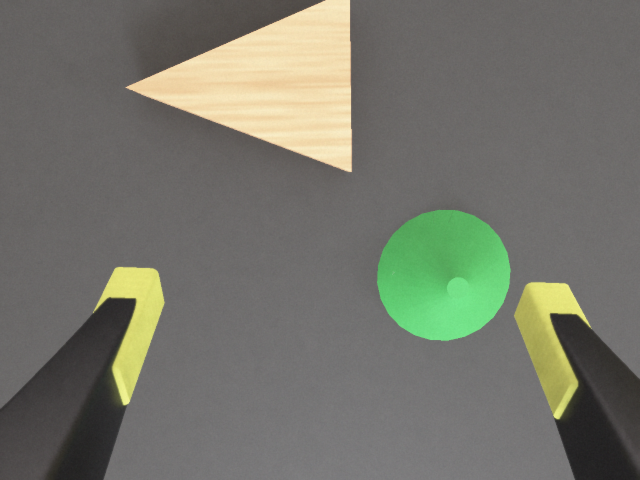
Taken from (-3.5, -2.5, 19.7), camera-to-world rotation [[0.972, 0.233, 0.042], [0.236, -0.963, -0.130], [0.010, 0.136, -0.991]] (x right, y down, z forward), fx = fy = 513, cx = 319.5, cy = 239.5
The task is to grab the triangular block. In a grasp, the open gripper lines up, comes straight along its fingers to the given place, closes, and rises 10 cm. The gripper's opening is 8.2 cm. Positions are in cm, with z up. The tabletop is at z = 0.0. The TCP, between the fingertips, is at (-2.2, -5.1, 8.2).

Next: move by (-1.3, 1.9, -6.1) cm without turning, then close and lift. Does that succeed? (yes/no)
no

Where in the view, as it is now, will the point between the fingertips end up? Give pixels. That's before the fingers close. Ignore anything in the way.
(309, 187)

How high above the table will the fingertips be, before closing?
2.1 cm

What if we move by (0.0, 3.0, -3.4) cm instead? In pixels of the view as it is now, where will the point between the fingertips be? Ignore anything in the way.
(360, 165)

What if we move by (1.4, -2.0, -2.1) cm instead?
(369, 355)
